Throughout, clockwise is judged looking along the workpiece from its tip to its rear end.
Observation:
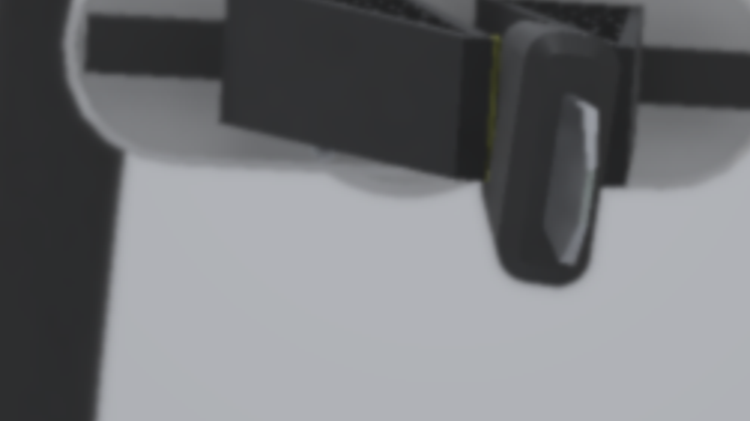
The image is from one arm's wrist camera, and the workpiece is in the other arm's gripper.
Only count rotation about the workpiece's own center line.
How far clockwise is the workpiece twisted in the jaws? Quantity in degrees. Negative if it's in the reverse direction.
5
